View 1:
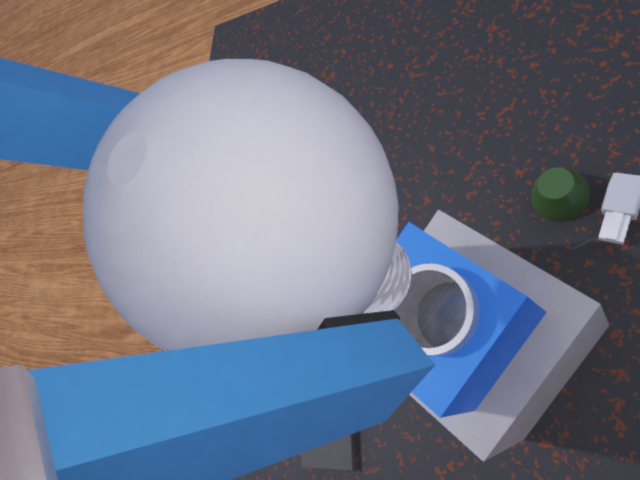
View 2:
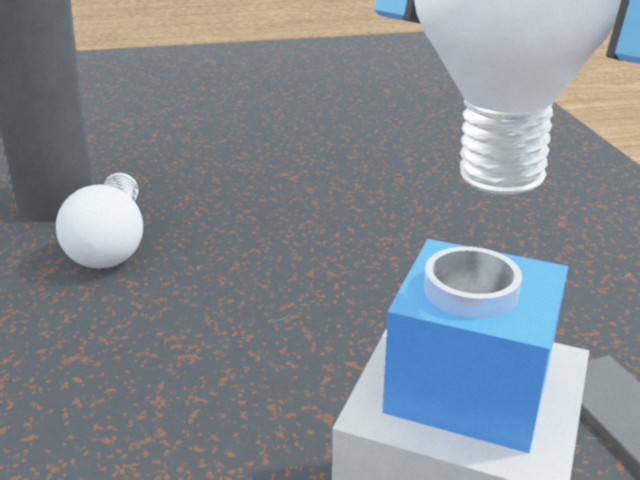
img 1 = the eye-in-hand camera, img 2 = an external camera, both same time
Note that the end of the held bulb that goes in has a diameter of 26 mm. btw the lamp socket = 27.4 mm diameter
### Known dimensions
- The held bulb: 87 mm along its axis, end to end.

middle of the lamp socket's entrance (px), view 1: (427, 308)
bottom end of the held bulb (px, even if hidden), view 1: (371, 276)
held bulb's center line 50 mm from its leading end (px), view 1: (274, 230)
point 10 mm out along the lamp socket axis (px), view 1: (416, 304)
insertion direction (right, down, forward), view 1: [0.53, 0.24, 0.81]
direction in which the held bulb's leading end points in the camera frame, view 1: [0.49, 0.26, 0.84]
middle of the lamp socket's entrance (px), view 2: (473, 271)
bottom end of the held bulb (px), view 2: (502, 175)
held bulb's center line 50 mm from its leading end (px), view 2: (515, 12)
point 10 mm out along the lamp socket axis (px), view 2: (476, 245)
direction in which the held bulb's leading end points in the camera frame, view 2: [0.05, 0.85, 0.52]
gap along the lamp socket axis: 37.1 mm
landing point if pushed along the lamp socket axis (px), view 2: (488, 277)
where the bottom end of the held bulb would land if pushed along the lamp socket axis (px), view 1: (417, 295)
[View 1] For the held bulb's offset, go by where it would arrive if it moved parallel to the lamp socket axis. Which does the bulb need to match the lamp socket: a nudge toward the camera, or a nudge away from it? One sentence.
It needs a nudge toward the camera.
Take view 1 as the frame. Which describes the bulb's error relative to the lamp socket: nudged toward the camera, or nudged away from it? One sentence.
It's nudged away from the camera.
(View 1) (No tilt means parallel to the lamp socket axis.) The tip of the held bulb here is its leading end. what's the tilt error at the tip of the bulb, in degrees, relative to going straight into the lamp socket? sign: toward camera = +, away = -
-2.7°
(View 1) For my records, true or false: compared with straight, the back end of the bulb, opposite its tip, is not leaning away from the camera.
True
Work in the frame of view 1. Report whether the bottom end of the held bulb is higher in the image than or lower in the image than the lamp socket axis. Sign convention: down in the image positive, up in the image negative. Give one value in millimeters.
-3.1
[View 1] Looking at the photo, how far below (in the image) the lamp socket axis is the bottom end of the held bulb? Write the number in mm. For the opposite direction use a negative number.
-3.1
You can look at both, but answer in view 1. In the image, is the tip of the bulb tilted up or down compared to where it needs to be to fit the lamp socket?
down
